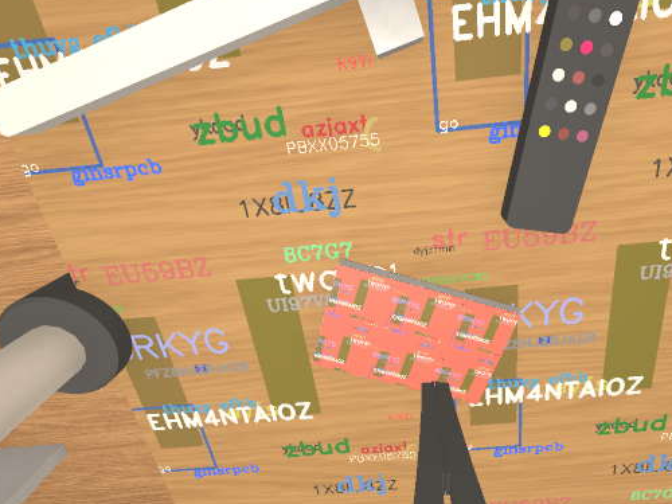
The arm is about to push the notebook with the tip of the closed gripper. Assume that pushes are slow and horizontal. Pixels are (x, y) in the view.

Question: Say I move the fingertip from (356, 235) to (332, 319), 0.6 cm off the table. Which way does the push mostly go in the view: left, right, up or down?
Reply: down

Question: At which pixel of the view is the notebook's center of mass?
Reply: (412, 335)

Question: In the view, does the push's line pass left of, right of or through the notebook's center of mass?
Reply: Left of it

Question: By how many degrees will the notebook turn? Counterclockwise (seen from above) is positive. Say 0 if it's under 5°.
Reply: 27
